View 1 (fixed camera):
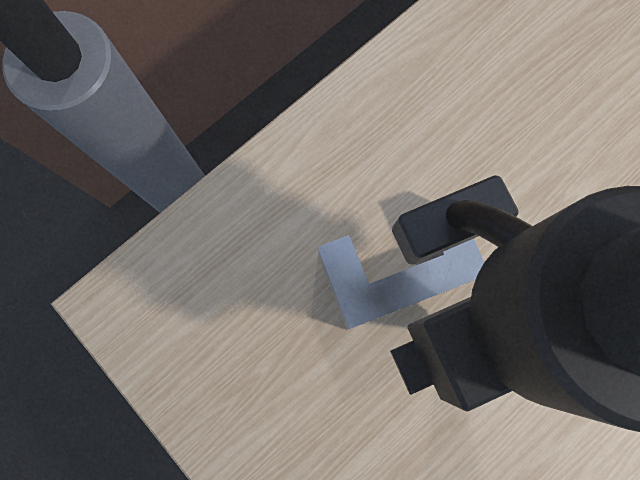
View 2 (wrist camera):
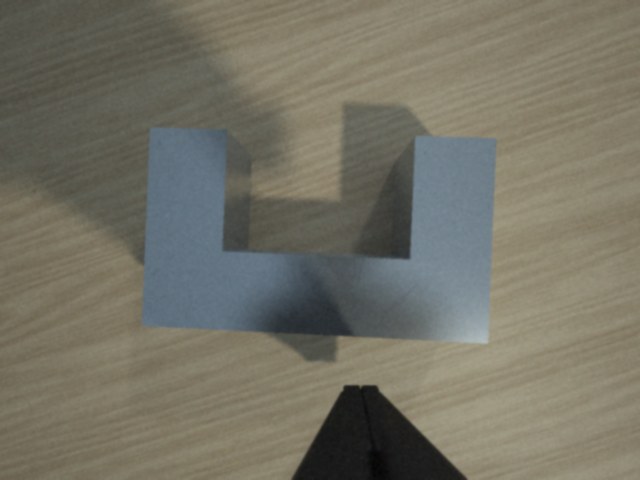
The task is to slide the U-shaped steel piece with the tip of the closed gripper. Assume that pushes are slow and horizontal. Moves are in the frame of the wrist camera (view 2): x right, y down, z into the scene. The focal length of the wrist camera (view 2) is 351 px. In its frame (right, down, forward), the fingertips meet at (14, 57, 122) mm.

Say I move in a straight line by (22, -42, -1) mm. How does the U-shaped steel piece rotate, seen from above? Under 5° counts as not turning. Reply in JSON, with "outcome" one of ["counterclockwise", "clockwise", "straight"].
{"outcome": "counterclockwise"}

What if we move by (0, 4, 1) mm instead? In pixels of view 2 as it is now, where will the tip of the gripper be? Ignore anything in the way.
(360, 414)

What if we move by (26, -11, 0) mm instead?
(435, 371)

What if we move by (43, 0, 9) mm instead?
(474, 392)

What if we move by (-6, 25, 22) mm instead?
(339, 439)

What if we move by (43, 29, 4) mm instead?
(478, 479)

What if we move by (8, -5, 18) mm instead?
(375, 371)
